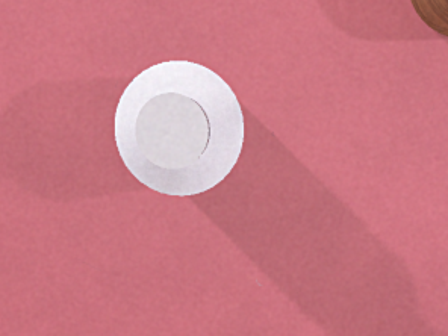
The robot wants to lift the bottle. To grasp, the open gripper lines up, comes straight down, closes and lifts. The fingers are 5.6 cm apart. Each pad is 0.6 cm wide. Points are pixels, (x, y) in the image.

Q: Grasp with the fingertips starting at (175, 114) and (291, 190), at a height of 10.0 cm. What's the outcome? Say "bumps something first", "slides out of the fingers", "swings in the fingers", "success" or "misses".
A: bumps something first
